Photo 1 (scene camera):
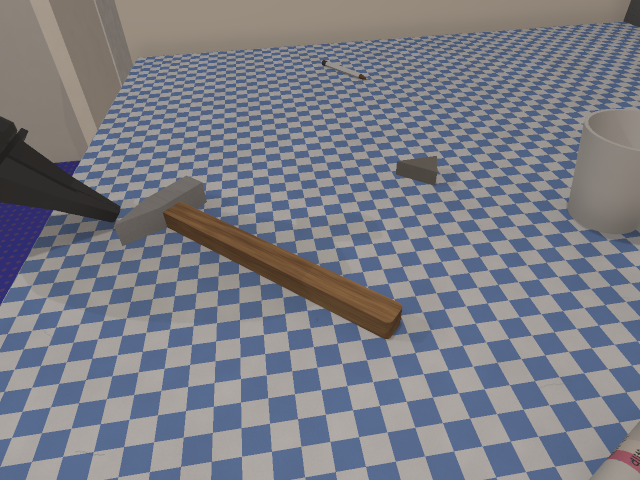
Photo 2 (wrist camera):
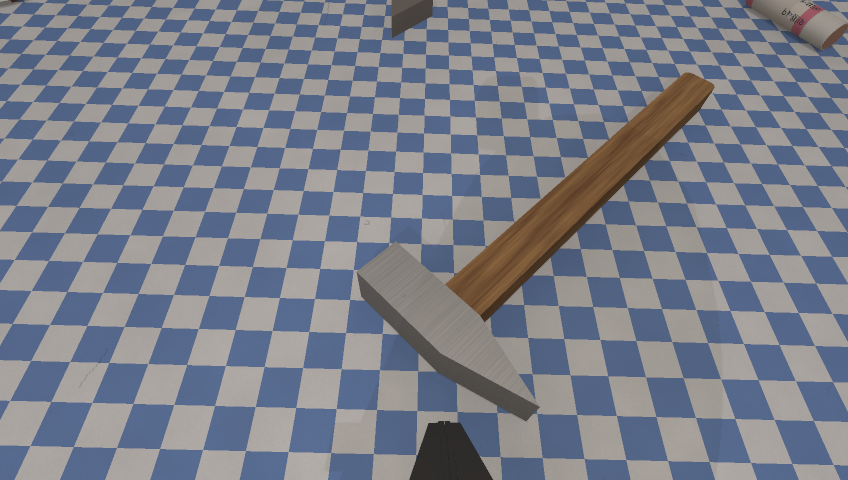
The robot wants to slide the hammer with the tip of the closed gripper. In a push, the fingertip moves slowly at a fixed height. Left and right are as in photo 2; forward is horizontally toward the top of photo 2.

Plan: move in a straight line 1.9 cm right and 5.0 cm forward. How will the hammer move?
It slides, and turns counterclockwise by about 25° (seen from above).
